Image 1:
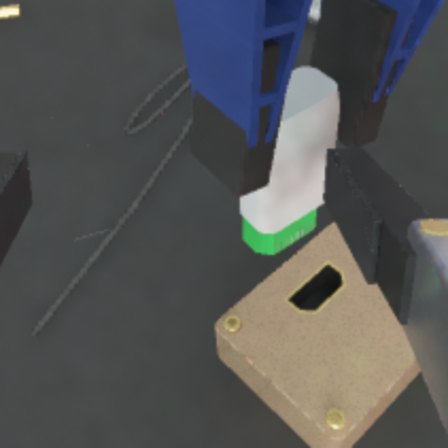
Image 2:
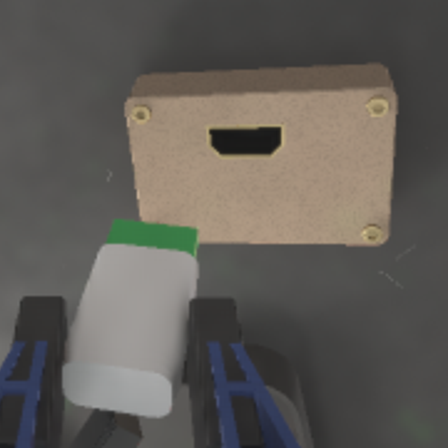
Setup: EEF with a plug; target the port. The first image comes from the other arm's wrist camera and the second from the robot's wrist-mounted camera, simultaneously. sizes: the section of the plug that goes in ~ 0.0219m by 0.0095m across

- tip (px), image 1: [283, 231]
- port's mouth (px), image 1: [318, 289]
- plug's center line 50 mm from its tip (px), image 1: [289, 99]
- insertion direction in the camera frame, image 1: [0.07, 0.69, 0.72]
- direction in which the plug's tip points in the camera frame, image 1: [0.07, 0.69, 0.72]
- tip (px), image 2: [155, 237]
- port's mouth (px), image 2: [245, 141]
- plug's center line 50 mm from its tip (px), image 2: [117, 383]
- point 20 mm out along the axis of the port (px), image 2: [242, 173]
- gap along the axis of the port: 53 mm
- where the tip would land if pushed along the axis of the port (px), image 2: [180, 143]
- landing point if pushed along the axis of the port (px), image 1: [279, 325]

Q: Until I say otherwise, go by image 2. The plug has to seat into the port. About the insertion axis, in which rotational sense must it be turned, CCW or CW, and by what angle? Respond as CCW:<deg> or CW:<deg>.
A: CCW:7

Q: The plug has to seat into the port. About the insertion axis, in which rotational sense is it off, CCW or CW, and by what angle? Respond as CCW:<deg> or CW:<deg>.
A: CW:7

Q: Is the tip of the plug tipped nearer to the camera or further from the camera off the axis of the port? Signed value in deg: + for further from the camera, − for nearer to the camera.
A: 0

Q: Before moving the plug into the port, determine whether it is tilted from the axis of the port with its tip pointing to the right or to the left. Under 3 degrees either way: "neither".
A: neither

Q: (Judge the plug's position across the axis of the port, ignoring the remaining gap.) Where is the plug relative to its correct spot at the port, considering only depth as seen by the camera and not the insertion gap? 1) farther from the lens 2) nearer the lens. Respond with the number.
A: 1

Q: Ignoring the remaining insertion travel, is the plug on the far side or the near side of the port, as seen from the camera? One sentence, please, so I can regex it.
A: It is on the far side.

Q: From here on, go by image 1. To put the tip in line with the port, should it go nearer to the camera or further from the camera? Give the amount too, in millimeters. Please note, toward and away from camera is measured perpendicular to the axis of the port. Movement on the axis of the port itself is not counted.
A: further, 17 mm
